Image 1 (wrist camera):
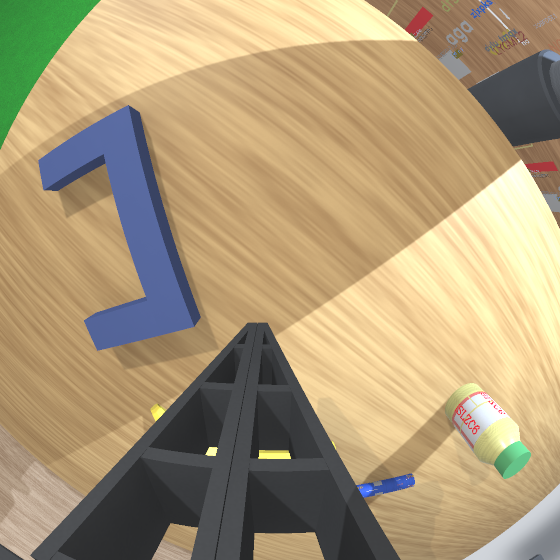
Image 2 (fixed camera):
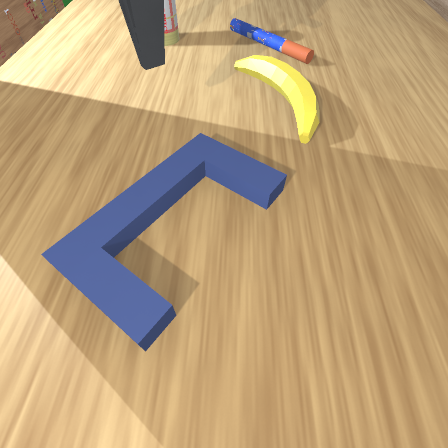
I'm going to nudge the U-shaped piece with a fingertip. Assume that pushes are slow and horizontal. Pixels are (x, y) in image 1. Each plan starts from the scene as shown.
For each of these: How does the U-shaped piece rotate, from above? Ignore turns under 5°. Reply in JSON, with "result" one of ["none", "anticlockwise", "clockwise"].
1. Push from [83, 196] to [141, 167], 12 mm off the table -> {"result": "clockwise"}
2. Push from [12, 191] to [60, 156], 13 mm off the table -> {"result": "clockwise"}
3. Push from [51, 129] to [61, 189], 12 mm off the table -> {"result": "anticlockwise"}
